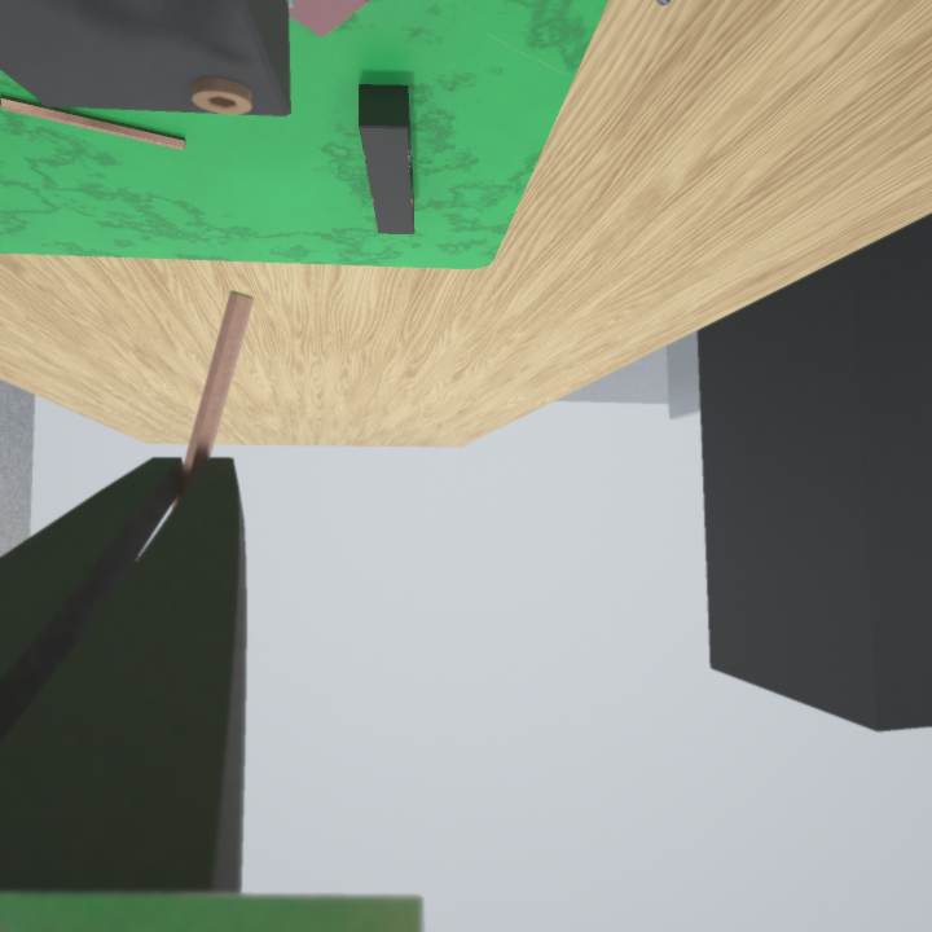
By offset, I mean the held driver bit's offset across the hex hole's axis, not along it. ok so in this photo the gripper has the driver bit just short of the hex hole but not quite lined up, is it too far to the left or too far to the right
too far to the right
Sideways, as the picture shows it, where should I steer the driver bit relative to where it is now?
Further left
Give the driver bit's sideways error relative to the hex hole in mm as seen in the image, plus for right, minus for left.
+3 mm
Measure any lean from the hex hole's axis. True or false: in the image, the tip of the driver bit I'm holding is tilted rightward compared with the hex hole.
True
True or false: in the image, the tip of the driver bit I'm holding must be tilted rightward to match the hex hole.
False
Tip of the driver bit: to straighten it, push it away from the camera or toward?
Away
